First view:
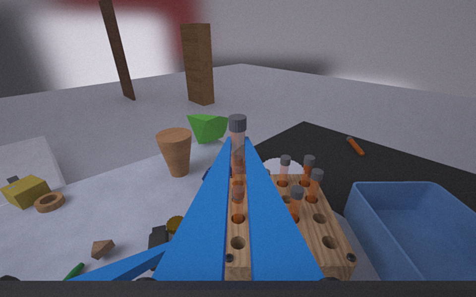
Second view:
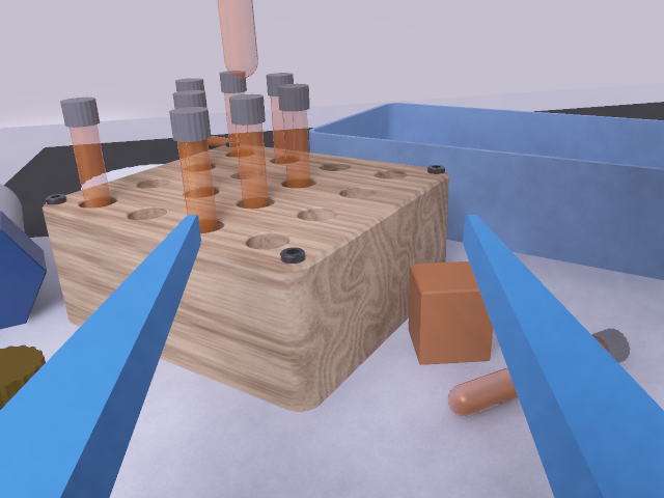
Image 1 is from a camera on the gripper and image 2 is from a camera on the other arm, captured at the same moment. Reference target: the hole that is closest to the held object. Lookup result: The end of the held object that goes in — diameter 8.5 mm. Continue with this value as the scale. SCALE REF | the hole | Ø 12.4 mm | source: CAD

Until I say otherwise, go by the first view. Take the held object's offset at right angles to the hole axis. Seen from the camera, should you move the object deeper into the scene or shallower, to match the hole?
Shallower
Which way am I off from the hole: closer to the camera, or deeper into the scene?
Deeper into the scene.
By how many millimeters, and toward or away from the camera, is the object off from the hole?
4.2 mm away from the camera.
